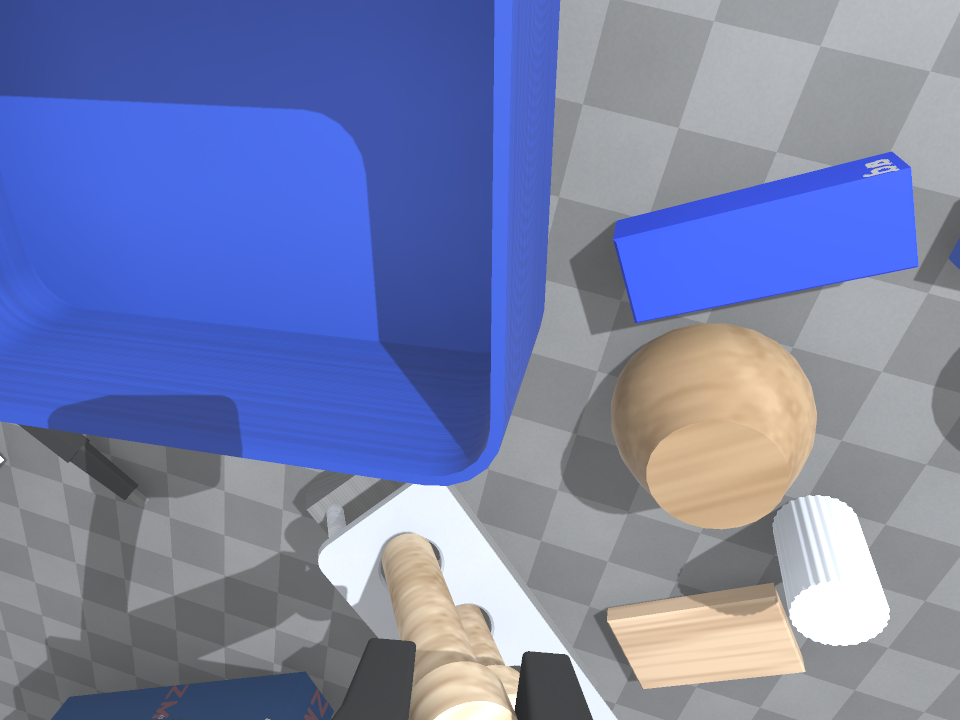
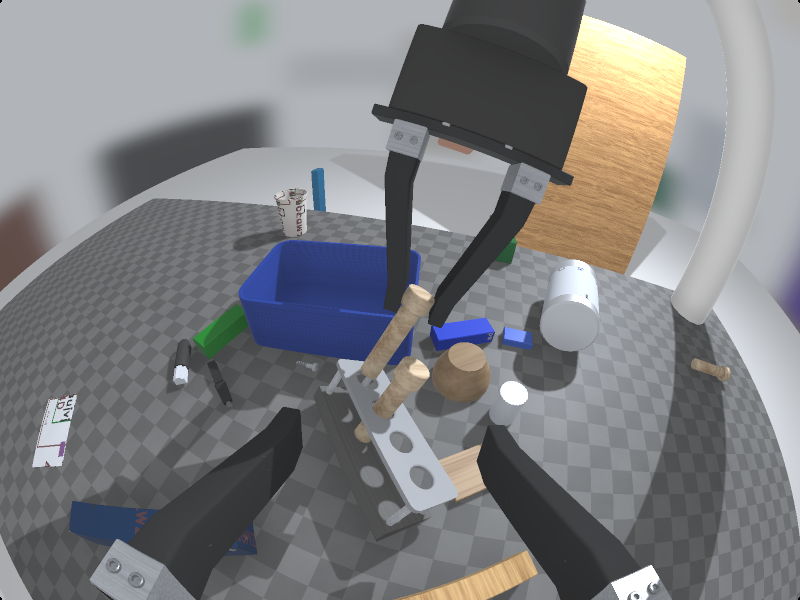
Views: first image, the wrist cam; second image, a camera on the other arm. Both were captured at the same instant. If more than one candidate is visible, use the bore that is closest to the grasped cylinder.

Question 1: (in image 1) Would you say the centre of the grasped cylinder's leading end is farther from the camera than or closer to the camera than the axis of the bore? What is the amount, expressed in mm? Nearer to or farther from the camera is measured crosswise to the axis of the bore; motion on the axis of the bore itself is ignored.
closer, 4.9 mm
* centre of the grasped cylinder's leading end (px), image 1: [407, 557]
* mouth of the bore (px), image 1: [411, 567]
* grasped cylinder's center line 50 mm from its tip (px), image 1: [447, 683]
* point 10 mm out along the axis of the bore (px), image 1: [418, 587]
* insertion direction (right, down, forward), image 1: [-0.25, -0.21, 0.95]
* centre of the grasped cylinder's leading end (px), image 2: [369, 372]
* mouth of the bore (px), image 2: [368, 380]
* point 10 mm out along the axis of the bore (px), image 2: [375, 370]
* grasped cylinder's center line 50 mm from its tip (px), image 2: [407, 315]
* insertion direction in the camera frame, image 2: [-0.51, 0.79, 0.33]
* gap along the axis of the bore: 3.2 mm
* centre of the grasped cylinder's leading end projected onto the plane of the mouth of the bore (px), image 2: [367, 375]
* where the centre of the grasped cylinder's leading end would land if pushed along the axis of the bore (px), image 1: [405, 551]

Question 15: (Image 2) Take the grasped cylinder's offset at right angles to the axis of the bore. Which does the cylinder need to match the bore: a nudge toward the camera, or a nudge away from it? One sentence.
It needs a nudge toward the camera.
